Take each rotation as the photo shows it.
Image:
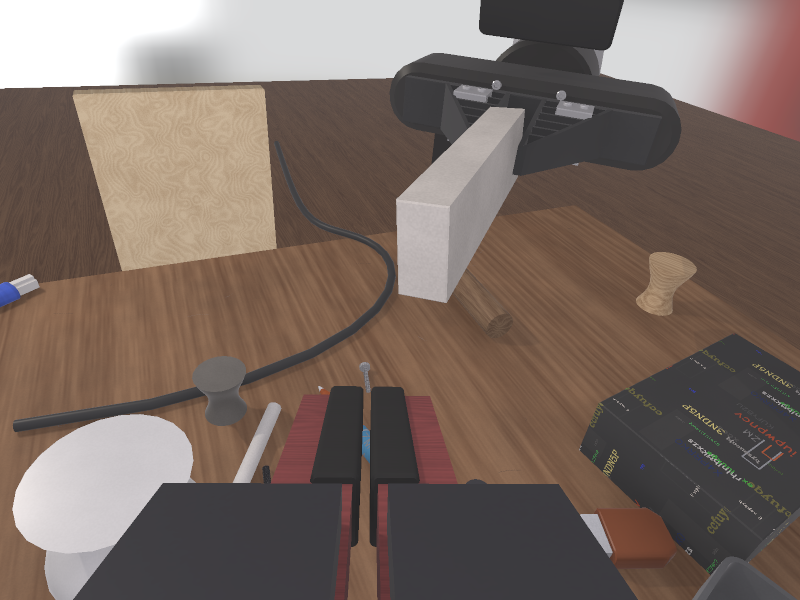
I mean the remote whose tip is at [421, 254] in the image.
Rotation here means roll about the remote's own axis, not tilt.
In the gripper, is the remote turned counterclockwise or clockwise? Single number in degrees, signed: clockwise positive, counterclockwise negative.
-6

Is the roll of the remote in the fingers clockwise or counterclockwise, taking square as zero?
counterclockwise
